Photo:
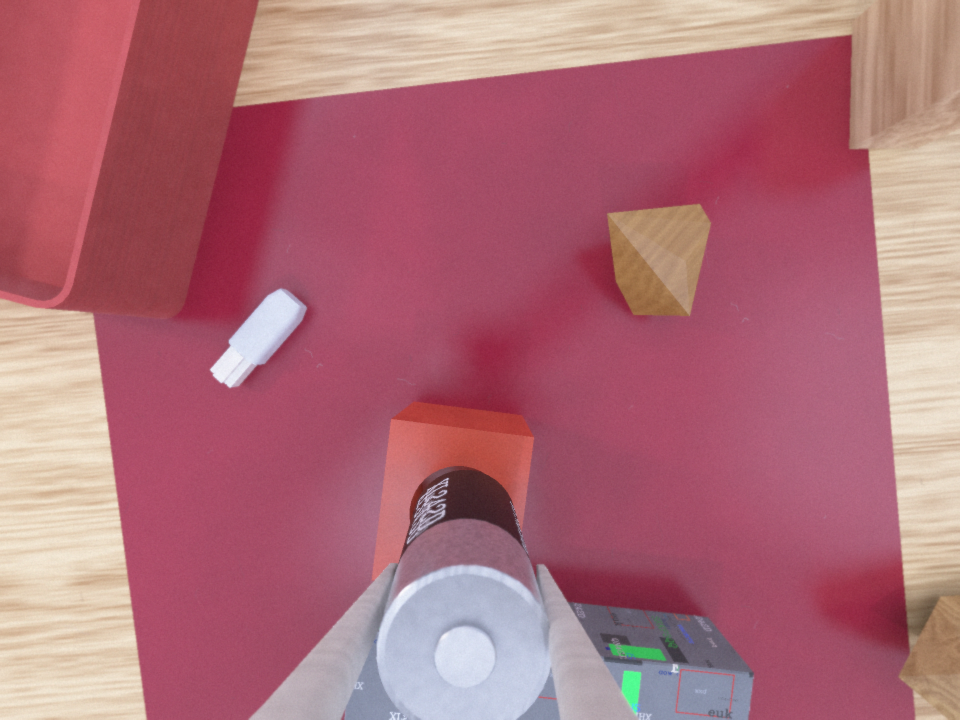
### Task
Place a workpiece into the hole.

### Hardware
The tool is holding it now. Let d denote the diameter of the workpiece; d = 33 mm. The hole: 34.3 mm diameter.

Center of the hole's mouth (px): (458, 514)
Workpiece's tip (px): (464, 520)
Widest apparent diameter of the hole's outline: 99 px
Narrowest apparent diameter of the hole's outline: 97 px
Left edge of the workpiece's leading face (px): (413, 513)
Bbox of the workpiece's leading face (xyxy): [413, 469, 515, 570]
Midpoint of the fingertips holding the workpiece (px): (467, 573)
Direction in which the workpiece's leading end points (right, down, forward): [-0.04, -0.05, 1.00]
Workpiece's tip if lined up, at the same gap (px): (456, 527)
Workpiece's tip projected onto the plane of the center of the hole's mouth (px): (465, 507)
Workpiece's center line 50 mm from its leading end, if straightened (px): (453, 612)
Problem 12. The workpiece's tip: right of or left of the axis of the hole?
Right
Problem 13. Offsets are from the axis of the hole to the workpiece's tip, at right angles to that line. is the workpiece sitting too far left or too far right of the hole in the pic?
too far right
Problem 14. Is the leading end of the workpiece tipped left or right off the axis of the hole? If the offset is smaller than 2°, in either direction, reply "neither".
Left
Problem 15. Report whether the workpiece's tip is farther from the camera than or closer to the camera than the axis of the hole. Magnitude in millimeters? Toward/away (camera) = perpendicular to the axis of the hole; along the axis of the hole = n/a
Closer, 3 mm
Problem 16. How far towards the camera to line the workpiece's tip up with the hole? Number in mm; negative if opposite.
-3
